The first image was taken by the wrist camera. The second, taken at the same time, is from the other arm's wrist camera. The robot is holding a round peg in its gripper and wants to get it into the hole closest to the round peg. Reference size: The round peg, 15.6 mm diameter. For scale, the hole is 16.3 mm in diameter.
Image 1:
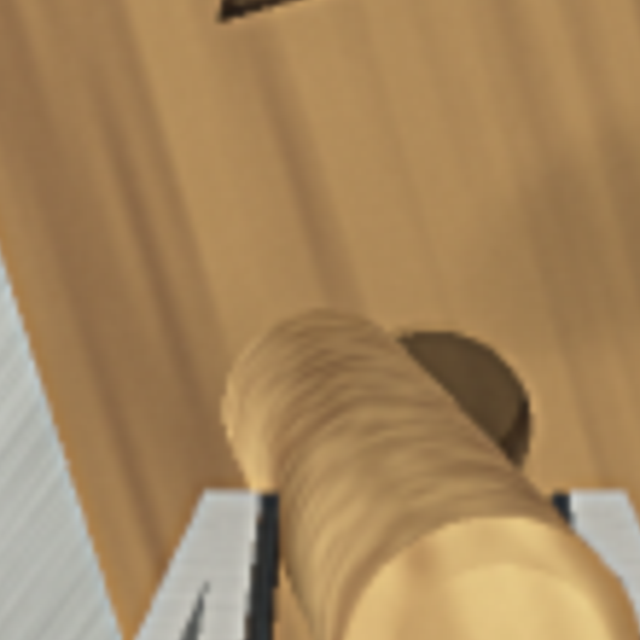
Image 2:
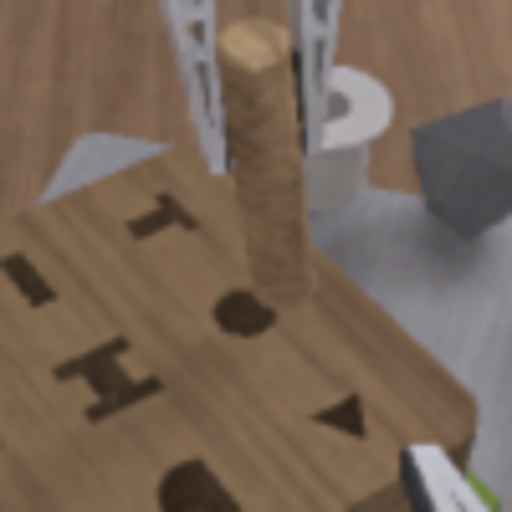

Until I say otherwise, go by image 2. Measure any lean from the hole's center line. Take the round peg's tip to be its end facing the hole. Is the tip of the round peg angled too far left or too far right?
Too far right
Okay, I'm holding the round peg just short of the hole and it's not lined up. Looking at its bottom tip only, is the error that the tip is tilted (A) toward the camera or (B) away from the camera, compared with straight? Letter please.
B
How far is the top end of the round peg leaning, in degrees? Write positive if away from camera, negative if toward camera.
-5°
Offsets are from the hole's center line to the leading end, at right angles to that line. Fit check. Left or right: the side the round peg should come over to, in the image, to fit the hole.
Left
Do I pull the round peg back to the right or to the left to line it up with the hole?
left
